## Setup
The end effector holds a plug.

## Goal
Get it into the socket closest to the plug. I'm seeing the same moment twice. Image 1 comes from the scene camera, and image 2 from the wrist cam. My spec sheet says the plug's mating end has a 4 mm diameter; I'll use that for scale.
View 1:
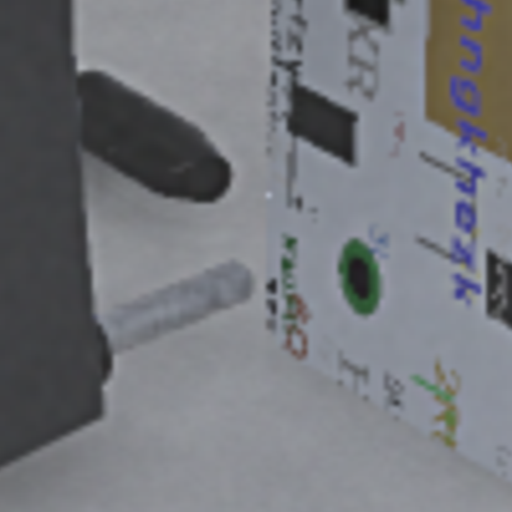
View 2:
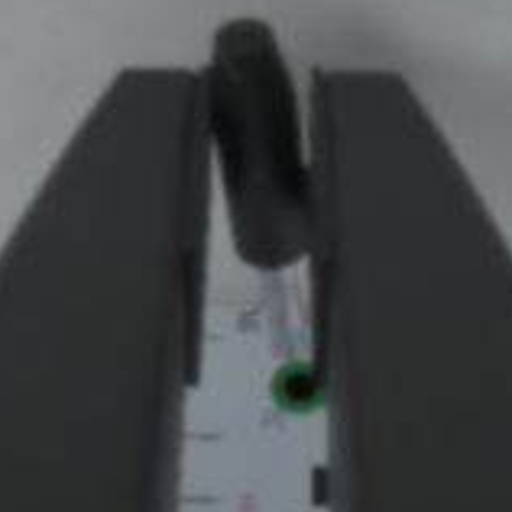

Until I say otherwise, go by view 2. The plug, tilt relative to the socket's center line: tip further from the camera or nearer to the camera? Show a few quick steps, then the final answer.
If it were straight, the plug would be seen about 30° from end-on
It's seen about 38° from end-on
Its back end leans 38 - 30 = 8° further from the camera, so its tip points nearer to the camera
Answer: nearer
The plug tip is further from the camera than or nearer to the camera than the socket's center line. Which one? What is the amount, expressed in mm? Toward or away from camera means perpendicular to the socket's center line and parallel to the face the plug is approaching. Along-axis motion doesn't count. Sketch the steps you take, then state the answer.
View 2: tip at [289, 351], socket at [299, 387]
View 1: tip at [243, 278], socket at [360, 277]
Let g be the gap along the axis, d the offset away from view 2's camera, and s the offset to the right in view 2
s ≈ -1.4 mm
In view 2 it looks 3.8 mm out along the axis: 0.47 g + 0.88 d + 0.01 s = 3.8
In view 1 it looks 10.3 mm out along the axis: 0.86 g + 0.23 d + 0.45 s = 10.3
Solving: g = 13.5 mm, d = -2.9 mm
Answer: nearer, 2.9 mm
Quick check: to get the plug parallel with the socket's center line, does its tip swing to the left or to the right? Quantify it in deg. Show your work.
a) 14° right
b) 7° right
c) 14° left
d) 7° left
Tip at [289, 351]
30 mm back along its center line: [260, 151]
If it were straight, that would be at [299, 185]
The difference has a component of 42.5 px to the left
At about 11.1 px/mm, that's 42.5 / 11.1 = 3.8 mm
Its back end leans asin(3.8 / 30) = 7° that way, so its tip points to the right
Answer: d
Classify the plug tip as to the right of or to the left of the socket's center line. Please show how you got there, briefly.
Tip at [289, 351], socket at [299, 387]
Gap along the axis ≈ 13.4 mm
Pushed straight in, it lands at [286, 407]
Its miss has a component of 11.9 px to the left
Scale that way ≈ 8.5 px/mm
Offset = 11.9 / 8.5 = 1.4 mm
Answer: left
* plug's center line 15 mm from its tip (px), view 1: [111, 332]
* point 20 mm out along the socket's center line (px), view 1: [171, 312]
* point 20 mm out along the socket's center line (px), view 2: [306, 298]
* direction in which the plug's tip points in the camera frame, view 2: [0.10, 0.73, 0.68]
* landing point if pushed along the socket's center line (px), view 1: [370, 254]
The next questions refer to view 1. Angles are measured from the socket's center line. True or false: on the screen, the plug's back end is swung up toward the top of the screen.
False
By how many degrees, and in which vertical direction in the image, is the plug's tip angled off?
10° up
